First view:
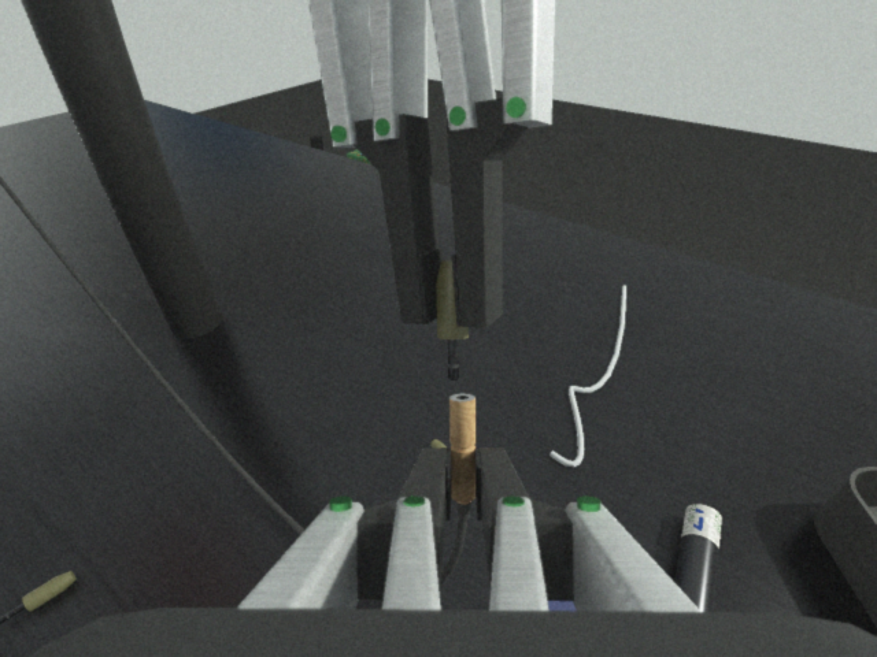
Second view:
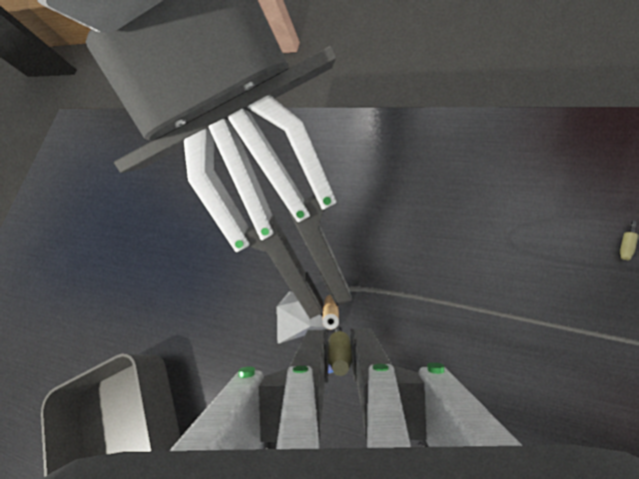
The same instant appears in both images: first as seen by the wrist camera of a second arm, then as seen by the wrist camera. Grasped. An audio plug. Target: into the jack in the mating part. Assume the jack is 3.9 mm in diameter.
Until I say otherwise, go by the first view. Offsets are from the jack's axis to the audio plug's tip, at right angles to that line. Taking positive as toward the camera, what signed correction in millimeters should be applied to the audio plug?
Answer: +4.0 mm
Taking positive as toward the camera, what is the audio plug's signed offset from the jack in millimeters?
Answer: -4.0 mm
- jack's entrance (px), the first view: (462, 397)
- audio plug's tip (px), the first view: (453, 379)
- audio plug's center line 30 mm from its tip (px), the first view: (452, 286)
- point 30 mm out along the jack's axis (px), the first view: (461, 303)
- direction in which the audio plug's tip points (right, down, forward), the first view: [0.02, 0.98, 0.17]
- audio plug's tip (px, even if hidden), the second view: (339, 329)
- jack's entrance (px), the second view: (330, 321)
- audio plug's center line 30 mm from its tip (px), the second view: (340, 358)
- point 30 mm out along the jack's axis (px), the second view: (330, 347)
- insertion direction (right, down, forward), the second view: [0.03, -0.14, 0.99]
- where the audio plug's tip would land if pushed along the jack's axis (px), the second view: (338, 326)
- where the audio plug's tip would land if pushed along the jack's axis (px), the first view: (453, 393)
